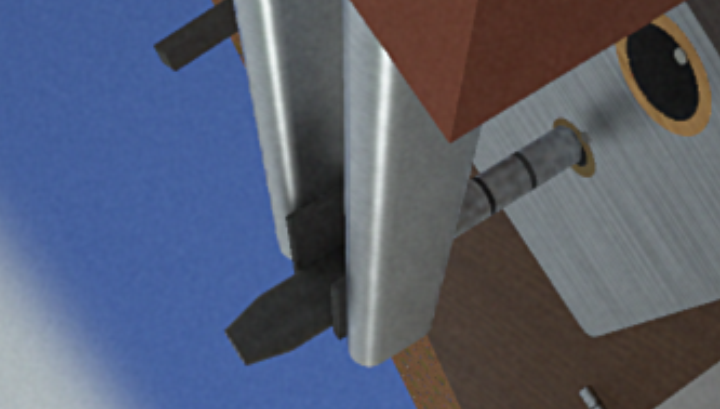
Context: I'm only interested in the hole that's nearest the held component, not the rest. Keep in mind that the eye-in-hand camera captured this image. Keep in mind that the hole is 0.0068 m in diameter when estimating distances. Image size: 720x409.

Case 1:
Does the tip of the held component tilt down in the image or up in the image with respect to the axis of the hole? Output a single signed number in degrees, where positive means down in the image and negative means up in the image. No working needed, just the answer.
3
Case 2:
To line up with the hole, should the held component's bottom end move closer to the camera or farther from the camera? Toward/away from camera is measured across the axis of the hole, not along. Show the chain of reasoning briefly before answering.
Tip at (572, 141), hole at (573, 148)
Gap along the axis ≈ 2.2 mm
Pushed straight in, it lands at (584, 133)
Its miss has a component of 16.4 px closer to the camera
Scale that way ≈ 2.77 px/mm
Offset = 16.4 / 2.77 = 5.9 mm
Final answer: farther
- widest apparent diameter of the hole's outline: 42 px
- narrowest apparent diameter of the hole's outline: 18 px
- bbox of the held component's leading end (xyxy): [564, 127, 581, 154]
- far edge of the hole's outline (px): (566, 153)
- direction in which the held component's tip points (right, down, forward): [0.84, -0.53, 0.10]
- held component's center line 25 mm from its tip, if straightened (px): (443, 230)
